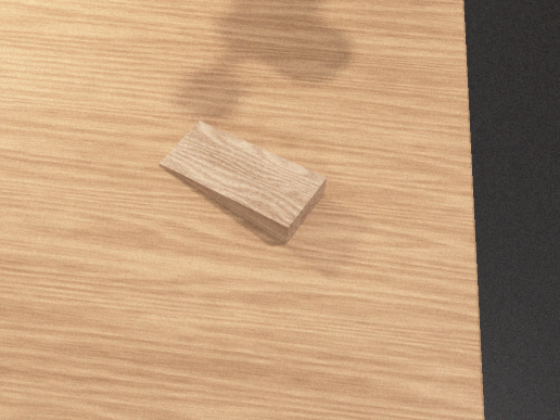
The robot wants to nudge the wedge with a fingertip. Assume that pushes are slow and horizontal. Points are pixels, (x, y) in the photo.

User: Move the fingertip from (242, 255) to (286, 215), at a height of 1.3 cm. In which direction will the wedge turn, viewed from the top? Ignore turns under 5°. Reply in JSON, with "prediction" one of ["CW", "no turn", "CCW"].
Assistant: {"prediction": "CCW"}
